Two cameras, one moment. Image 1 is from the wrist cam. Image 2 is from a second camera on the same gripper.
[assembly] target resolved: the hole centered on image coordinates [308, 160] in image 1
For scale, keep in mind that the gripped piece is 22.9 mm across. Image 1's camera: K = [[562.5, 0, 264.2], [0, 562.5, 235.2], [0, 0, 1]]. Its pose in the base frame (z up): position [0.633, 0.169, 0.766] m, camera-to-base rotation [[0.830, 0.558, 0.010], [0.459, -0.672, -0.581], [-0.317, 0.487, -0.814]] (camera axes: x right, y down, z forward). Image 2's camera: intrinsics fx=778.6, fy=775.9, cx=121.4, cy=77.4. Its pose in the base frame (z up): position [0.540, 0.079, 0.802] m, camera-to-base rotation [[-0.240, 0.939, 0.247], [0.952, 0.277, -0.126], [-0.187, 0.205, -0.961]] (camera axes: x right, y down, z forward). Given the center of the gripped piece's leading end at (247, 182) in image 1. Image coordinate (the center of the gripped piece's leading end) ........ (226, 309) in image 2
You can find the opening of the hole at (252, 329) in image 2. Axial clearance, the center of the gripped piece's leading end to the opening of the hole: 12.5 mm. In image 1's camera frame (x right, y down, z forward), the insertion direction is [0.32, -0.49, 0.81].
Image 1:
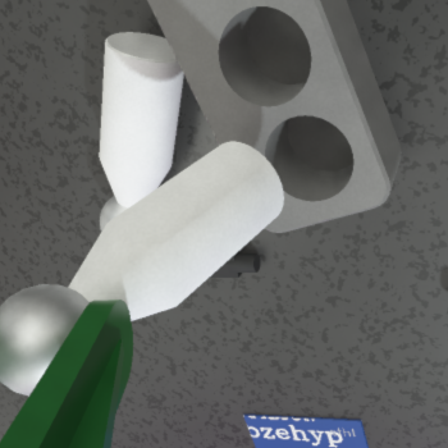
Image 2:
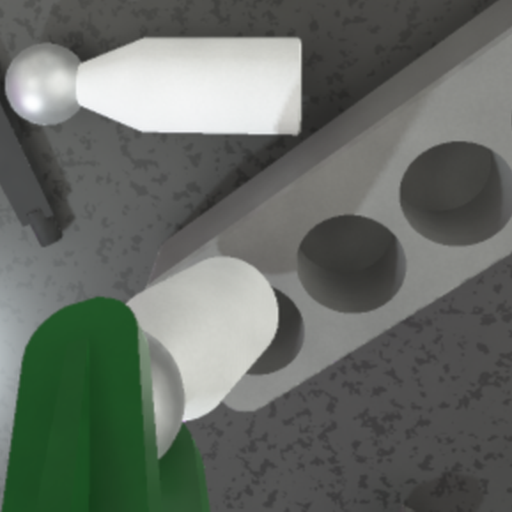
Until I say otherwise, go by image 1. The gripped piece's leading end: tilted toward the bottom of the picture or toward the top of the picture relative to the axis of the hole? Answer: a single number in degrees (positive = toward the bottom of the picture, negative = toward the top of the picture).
-8
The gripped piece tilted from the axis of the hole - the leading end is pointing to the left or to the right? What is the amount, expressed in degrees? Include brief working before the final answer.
Leading end at (247, 182)
50 mm back along its center line: (94, 301)
If it were straight, that would be at (152, 296)
The difference has a component of 72.3 px to the left
At about 4.77 px/mm, that's 72.3 / 4.77 = 15.2 mm
Its back end leans asin(15.2 / 50) = 18° that way, so its leading end points to the right
Final answer: Right, 18°
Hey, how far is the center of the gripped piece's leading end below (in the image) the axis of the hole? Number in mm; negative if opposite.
2.6
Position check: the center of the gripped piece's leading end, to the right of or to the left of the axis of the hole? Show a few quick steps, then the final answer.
Leading end at (247, 182), hole at (308, 160)
Gap along the axis ≈ 12.5 mm
Pushed straight in, it lands at (263, 163)
Its miss has a component of 44.9 px to the left
Scale that way ≈ 3.63 px/mm
Offset = 44.9 / 3.63 = 12.4 mm
Final answer: Left
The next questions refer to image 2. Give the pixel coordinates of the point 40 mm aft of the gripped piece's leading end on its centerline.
(164, 357)
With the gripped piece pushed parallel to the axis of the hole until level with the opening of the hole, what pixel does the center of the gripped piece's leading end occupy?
(229, 282)
